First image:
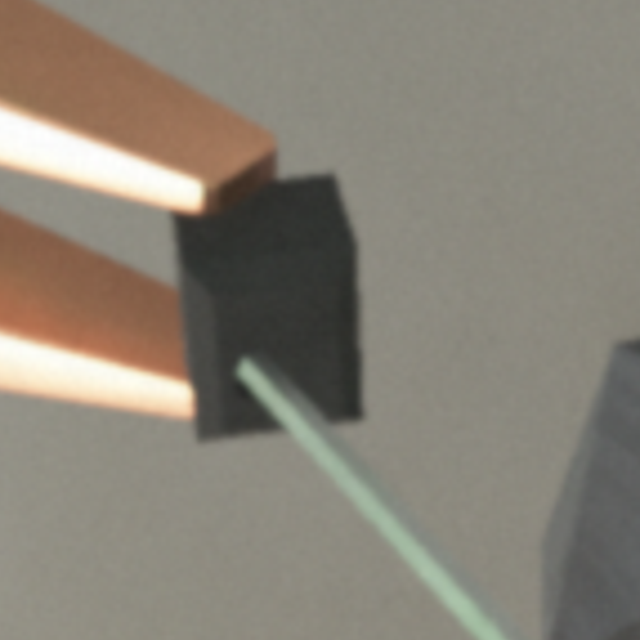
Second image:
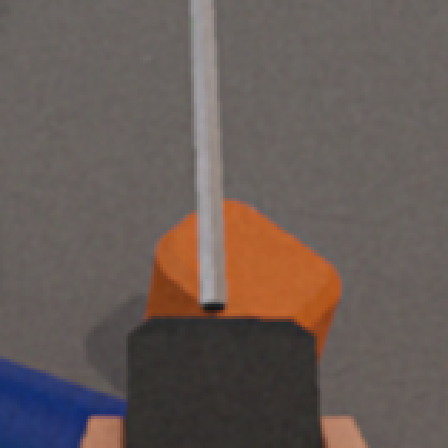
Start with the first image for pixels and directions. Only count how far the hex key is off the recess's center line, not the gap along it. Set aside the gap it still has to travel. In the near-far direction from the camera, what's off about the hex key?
It's too near the camera.

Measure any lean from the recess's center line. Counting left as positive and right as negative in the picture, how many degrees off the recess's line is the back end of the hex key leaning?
-19°

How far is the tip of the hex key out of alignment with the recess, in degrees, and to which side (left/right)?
19 degrees, left
